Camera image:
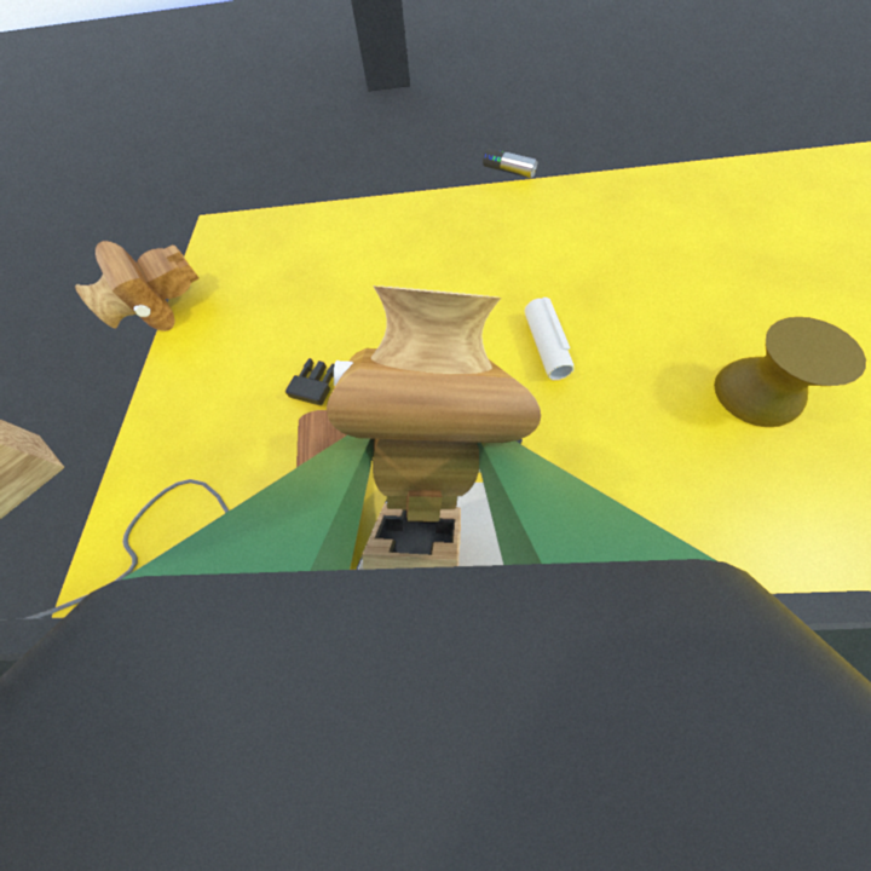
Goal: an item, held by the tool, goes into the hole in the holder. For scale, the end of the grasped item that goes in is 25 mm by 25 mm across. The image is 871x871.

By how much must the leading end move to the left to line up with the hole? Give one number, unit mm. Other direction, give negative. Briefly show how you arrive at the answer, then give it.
Leading end at [420, 501], hole at [416, 528]
Gap along the axis ≈ 13.9 mm
Pushed straight in, it lands at [421, 533]
Its miss has a component of 4.8 px to the right
Scale that way ≈ 2.59 px/mm
Offset = 4.8 / 2.59 = 1.9 mm
Final answer: 1.9
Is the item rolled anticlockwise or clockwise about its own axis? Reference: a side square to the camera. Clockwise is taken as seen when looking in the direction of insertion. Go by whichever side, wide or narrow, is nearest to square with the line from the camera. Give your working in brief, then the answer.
Across its leading end, its midline runs from [387, 501] to [452, 502]
Square to the camera, that would run from [388, 499] to [452, 504]
So it's rolled about 7° anticlockwise
Final answer: anticlockwise
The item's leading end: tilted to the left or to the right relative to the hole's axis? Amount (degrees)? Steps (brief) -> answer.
Leading end at [420, 501]
50 mm back along its center line: [431, 366]
If it were straight, that would be at [417, 366]
The difference has a component of 14.6 px to the right
At about 3.15 px/mm, that's 14.6 / 3.15 = 4.6 mm
Its tail end leans asin(4.6 / 50) = 5° that way, so its leading end points to the left
Final answer: 5 degrees left
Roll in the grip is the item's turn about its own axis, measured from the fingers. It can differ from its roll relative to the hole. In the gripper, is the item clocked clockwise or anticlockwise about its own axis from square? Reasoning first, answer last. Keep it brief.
Across its leading end, its midline runs from [387, 501] to [452, 502]
Square in the fingers, that would run from [388, 499] to [452, 503]
So it's rolled about 5° anticlockwise
Final answer: anticlockwise
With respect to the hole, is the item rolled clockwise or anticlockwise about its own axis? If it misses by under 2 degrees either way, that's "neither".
anticlockwise
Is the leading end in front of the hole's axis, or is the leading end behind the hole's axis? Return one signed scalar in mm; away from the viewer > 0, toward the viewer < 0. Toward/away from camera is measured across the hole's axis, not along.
-3.1
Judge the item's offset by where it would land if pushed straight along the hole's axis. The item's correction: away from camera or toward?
Away from the camera.
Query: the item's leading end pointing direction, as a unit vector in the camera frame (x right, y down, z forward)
[-0.09, 0.92, 0.38]
